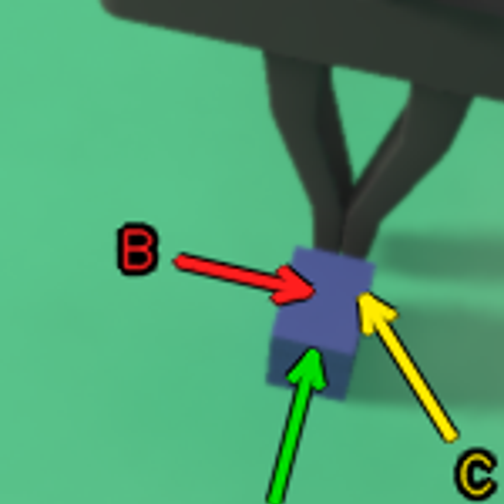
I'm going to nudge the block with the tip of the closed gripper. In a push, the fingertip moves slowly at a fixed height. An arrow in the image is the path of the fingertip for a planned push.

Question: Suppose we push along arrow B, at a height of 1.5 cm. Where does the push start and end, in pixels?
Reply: From [180, 261] to [306, 291]

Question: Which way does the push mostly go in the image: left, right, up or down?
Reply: right

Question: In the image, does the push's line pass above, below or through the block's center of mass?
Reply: Above it

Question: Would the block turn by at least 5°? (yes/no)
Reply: yes
